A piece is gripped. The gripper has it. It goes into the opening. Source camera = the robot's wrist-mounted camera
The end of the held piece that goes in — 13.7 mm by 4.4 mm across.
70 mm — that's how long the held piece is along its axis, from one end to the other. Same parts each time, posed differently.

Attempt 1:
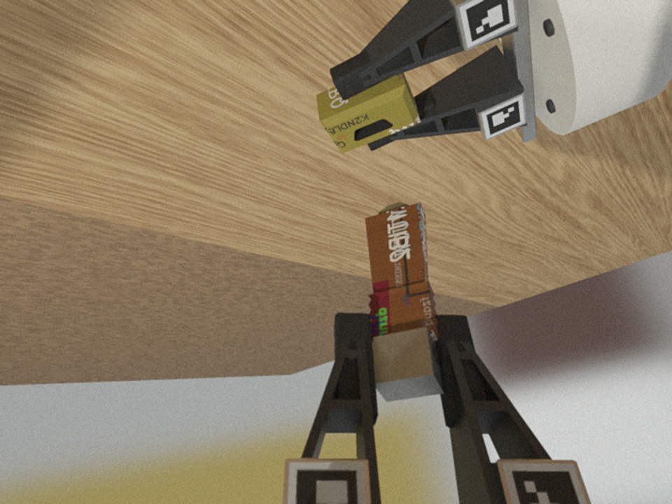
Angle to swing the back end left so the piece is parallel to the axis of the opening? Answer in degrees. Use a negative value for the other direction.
-5.3

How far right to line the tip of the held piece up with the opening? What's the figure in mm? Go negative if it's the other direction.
-2.1

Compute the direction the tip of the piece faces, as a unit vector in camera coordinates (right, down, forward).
[0.04, -0.74, 0.68]

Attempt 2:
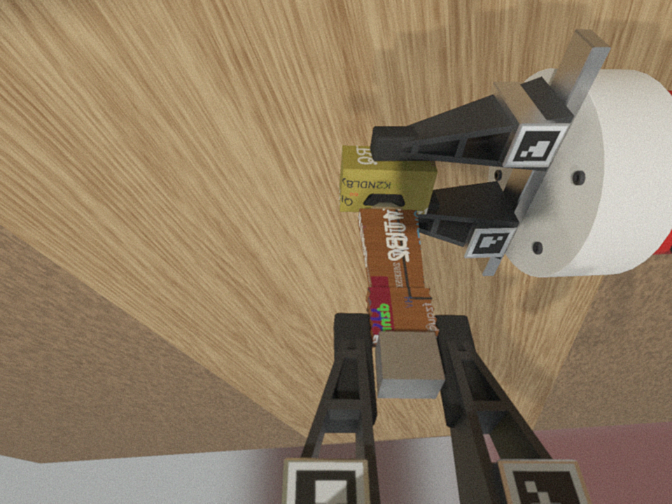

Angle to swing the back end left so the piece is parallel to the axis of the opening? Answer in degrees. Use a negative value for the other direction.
0.0

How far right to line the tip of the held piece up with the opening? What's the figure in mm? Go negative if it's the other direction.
0.0

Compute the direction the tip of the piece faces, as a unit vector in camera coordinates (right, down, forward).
[-0.01, -0.74, 0.67]

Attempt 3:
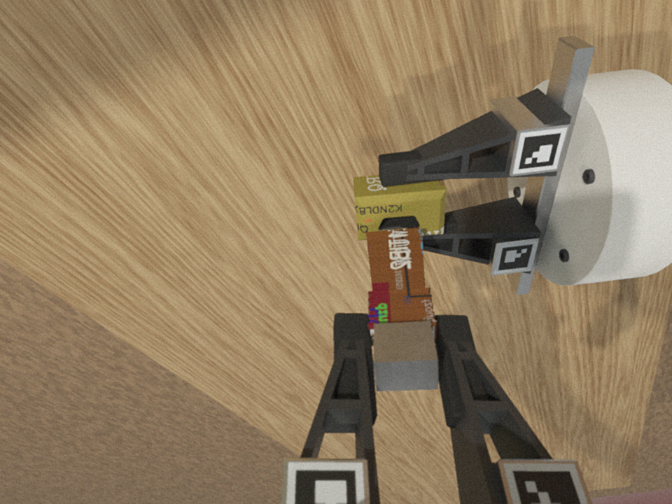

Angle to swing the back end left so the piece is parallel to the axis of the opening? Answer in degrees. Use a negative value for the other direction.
-2.2

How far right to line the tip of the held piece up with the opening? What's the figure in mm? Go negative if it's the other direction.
2.4

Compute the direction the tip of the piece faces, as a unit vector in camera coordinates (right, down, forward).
[0.06, -0.56, 0.82]

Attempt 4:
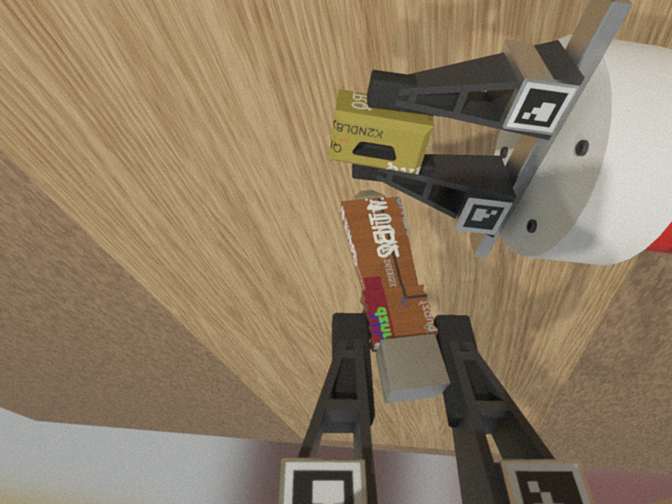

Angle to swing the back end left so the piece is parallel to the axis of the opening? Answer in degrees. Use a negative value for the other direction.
14.9

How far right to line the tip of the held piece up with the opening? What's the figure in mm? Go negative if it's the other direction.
1.7

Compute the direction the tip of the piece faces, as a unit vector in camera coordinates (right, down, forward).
[-0.14, -0.82, 0.55]

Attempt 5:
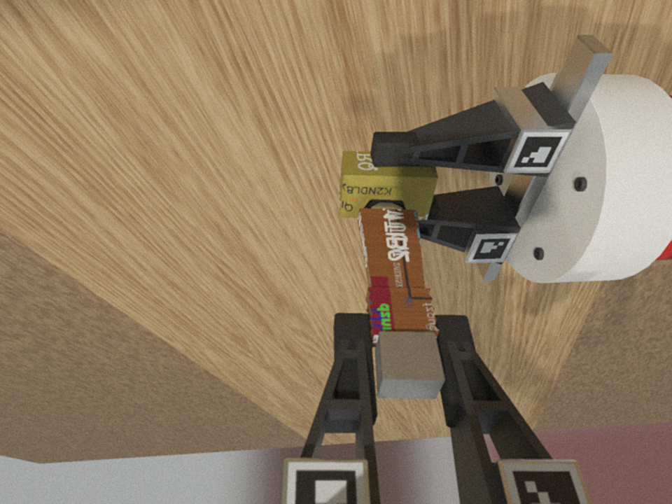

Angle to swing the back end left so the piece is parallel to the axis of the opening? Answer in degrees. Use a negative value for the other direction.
-0.1

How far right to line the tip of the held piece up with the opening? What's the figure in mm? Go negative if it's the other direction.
-0.2

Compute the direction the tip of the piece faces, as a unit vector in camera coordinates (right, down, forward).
[-0.01, -0.74, 0.67]

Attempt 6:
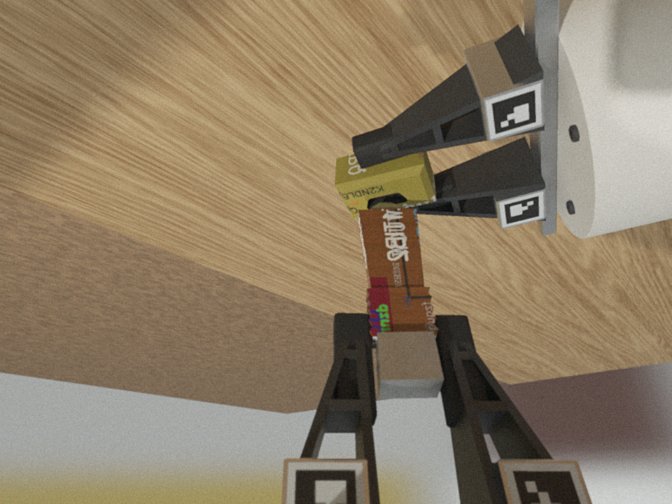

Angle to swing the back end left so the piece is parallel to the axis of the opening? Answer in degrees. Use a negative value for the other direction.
4.4

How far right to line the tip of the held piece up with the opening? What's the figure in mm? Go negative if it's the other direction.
0.1

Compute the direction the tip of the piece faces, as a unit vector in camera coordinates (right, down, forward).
[-0.01, -0.74, 0.67]

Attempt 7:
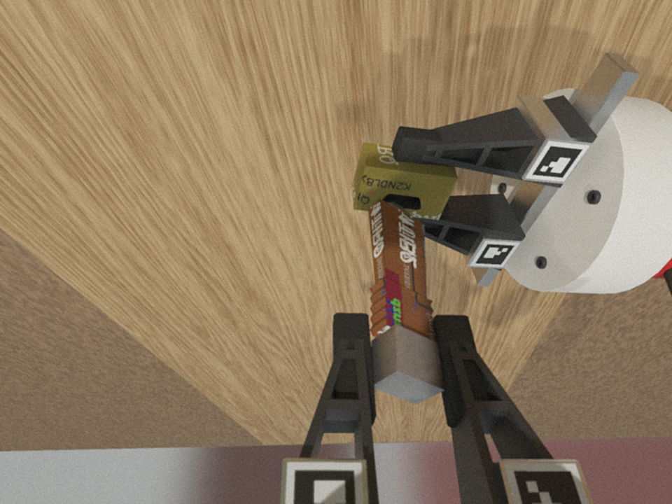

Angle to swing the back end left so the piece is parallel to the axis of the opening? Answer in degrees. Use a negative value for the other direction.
-3.6

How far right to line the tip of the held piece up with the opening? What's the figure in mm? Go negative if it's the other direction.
2.2

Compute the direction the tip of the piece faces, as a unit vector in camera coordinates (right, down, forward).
[0.05, -0.73, 0.68]

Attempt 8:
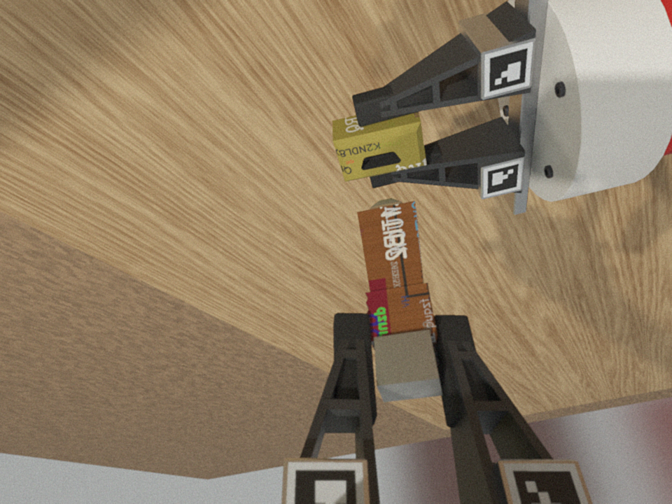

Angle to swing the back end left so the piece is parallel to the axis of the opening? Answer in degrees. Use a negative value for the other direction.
-0.2

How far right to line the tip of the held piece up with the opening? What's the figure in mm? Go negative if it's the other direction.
0.0

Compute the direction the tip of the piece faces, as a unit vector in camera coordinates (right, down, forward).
[-0.01, -0.77, 0.64]
